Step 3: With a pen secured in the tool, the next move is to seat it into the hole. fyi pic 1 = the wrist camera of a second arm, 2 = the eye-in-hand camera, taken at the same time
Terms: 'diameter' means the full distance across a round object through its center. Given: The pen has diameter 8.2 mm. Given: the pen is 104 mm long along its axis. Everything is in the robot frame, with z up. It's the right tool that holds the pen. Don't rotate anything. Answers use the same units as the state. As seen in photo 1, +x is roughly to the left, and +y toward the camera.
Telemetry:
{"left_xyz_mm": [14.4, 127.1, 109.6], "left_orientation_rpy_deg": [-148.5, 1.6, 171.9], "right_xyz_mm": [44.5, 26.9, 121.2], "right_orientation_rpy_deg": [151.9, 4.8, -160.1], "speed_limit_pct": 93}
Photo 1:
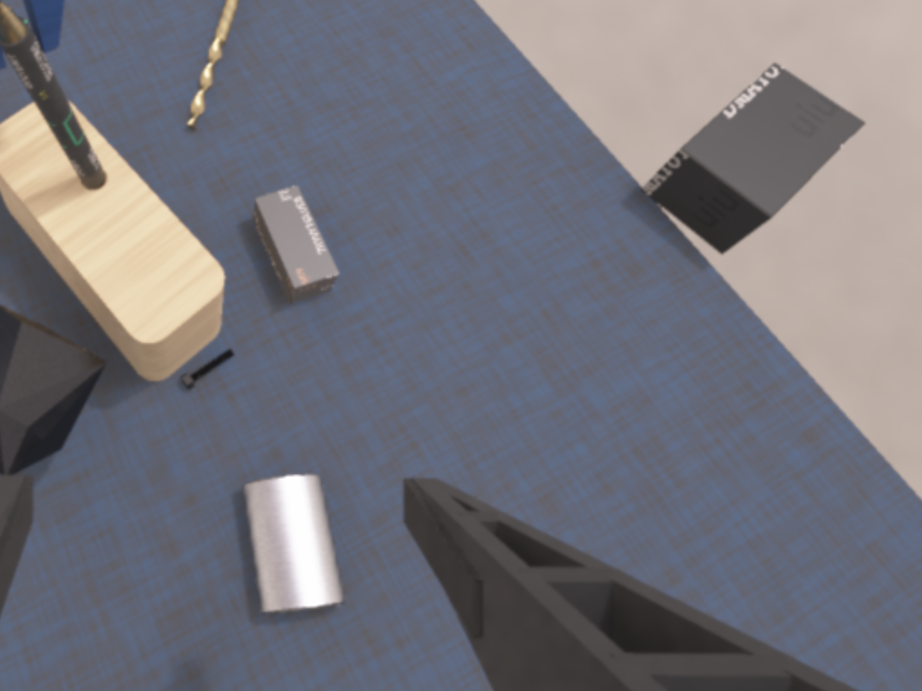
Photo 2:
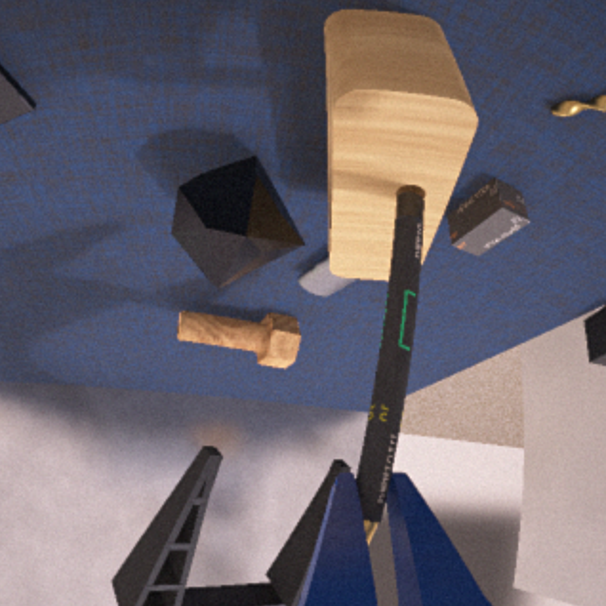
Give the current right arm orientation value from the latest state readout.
[151.9, 4.8, -160.1]

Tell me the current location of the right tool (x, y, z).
[44.5, 26.9, 121.2]

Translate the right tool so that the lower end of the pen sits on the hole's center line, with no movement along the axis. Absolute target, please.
[44.4, 26.7, 121.2]
